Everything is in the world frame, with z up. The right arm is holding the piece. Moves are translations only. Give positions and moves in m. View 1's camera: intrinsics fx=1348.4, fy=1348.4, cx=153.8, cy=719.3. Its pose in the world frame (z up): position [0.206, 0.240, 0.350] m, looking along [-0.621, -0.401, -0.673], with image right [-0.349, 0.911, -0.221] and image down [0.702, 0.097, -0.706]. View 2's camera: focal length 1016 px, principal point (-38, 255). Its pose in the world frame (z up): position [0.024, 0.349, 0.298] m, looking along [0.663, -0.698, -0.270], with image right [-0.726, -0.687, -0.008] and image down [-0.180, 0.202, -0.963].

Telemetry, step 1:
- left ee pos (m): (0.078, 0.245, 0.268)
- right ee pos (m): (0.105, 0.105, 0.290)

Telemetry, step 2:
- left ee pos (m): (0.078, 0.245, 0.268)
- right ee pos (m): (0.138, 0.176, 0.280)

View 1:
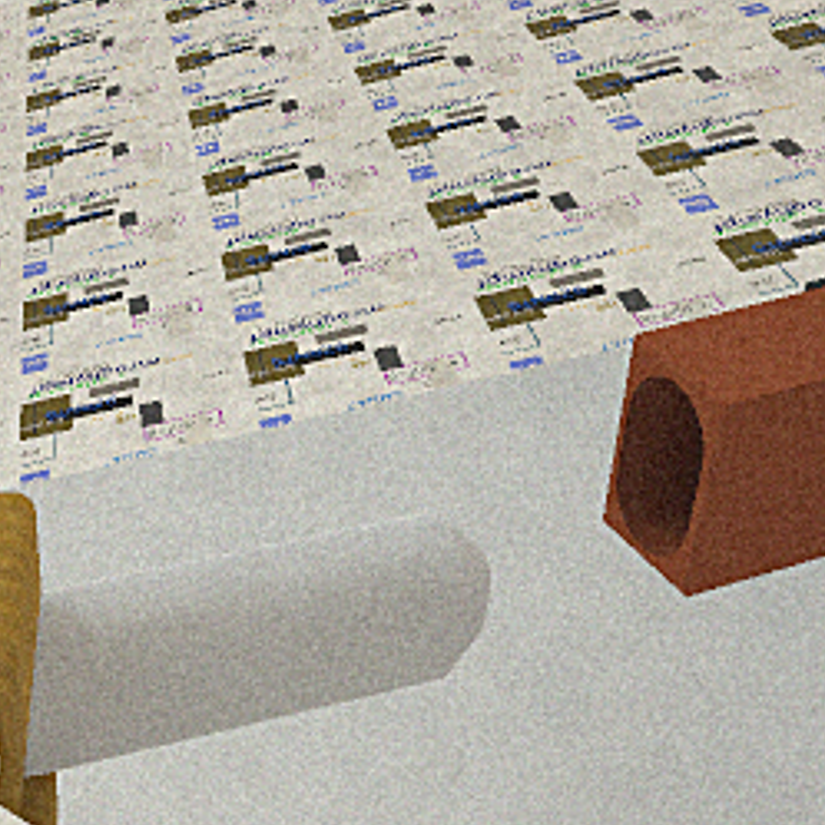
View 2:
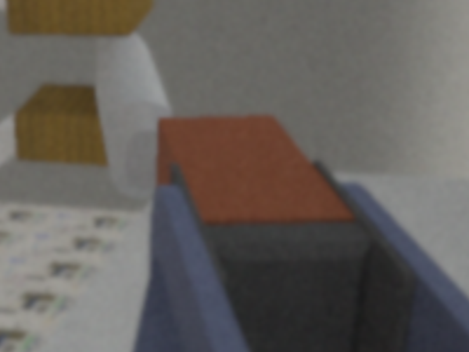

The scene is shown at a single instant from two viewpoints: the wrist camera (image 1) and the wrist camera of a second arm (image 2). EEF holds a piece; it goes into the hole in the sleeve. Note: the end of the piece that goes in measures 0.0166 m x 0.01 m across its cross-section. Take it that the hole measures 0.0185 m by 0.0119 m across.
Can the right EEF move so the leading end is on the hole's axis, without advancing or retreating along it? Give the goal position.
(0.133, 0.173, 0.283)

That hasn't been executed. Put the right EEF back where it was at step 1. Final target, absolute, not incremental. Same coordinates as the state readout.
(0.105, 0.105, 0.290)
